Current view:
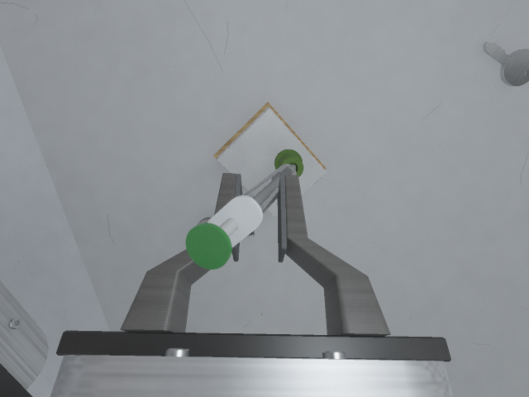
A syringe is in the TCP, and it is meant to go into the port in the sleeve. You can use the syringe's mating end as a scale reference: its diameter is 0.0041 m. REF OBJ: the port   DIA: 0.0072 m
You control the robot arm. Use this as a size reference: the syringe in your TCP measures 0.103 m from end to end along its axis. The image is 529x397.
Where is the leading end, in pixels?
(293, 167)

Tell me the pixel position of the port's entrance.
(292, 168)

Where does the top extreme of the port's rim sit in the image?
(292, 162)

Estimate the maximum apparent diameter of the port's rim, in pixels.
12

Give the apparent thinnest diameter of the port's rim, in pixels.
12

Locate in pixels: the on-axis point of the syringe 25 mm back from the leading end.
(283, 176)

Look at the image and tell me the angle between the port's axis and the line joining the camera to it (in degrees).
14.8

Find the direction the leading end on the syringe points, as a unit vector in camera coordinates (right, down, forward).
[0.29, -0.28, 0.91]

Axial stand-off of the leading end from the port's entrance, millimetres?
Unclear when looking along the axis: probably 0 to 8 mm. A look from the side would settle it.

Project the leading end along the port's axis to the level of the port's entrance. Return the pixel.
(291, 165)

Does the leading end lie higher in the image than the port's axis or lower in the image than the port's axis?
higher

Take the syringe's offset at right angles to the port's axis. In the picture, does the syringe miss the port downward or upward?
It misses upward in the picture.

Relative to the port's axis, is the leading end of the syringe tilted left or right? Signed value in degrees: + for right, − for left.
20.0

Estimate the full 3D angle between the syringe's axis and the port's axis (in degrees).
20.0
